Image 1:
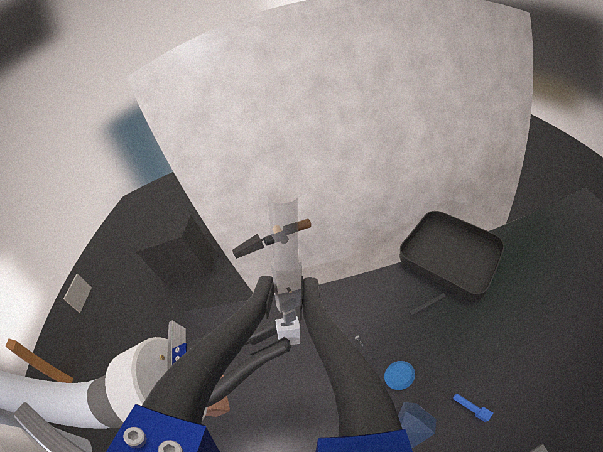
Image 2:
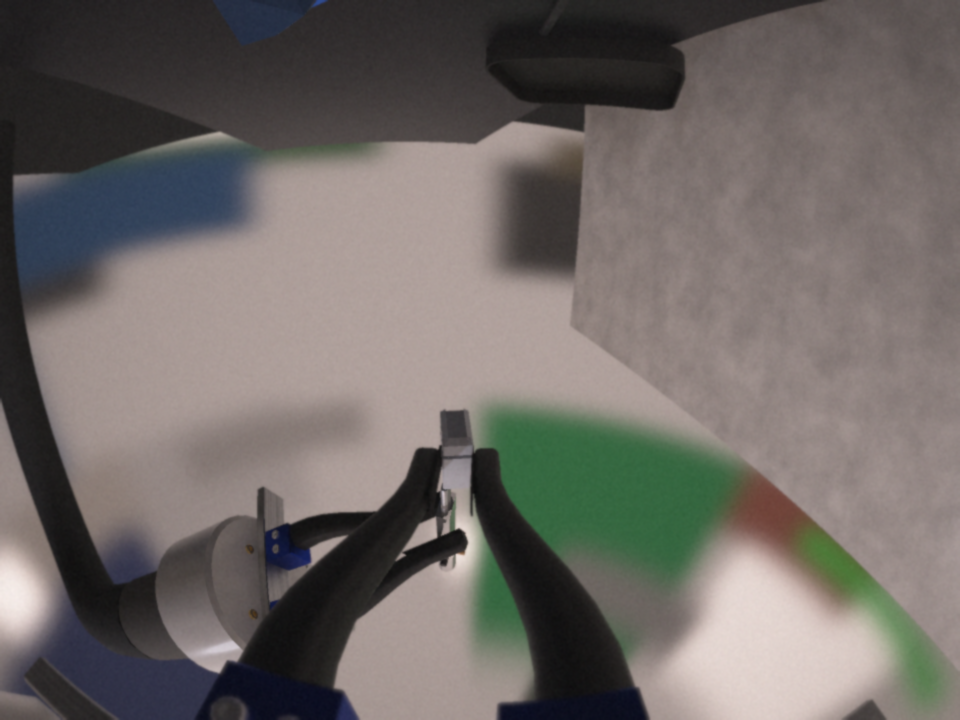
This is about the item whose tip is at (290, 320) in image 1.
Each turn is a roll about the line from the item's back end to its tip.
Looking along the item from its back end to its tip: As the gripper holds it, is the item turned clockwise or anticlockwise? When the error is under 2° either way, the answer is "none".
Anticlockwise

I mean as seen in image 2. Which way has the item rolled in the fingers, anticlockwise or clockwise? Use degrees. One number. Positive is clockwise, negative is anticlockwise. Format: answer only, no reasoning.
30

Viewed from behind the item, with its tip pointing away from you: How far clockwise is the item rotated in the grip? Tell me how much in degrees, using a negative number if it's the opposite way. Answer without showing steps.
-30
